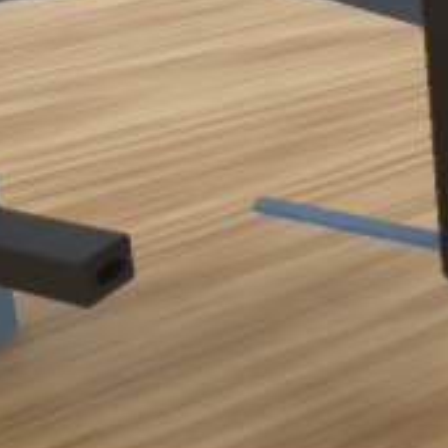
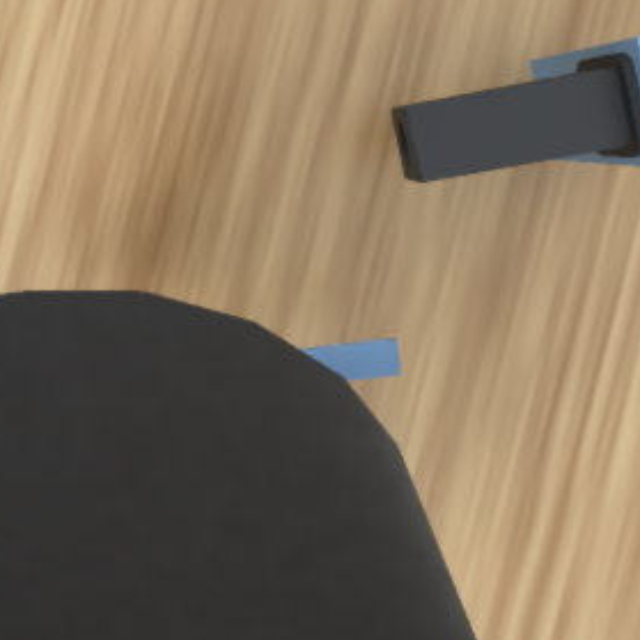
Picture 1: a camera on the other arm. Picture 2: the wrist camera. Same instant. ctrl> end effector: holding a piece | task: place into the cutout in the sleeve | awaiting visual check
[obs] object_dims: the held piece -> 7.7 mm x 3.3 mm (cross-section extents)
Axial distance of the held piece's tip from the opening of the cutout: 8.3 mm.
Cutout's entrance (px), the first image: (110, 271)
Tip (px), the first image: (263, 204)
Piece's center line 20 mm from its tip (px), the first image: (354, 223)
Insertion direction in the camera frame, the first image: [-0.86, -0.17, 0.48]
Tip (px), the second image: (396, 356)
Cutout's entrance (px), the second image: (404, 144)
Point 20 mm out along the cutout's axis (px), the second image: (288, 165)
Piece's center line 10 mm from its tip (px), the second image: (338, 363)
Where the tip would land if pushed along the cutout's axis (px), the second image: (445, 349)
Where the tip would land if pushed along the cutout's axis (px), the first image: (227, 198)

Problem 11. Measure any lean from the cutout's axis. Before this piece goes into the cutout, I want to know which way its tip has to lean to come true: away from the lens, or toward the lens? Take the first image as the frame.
Toward the lens

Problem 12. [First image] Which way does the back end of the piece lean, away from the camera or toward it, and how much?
Toward the camera, 2 degrees.

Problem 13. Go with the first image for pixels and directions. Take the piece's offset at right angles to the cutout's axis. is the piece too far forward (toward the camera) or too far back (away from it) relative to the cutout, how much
too far back, 31.7 mm

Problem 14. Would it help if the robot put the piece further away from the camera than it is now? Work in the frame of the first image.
No

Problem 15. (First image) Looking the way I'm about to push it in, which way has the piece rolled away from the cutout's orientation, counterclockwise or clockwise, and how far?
Clockwise, 22°.

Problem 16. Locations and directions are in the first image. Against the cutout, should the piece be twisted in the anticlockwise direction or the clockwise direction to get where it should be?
anticlockwise

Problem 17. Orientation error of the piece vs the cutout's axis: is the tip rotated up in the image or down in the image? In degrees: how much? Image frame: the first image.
1 deg up

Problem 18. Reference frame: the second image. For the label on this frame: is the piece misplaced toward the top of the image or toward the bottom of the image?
Bottom

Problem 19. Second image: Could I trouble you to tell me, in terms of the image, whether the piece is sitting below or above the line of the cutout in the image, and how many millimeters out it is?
Below, 34.9 mm
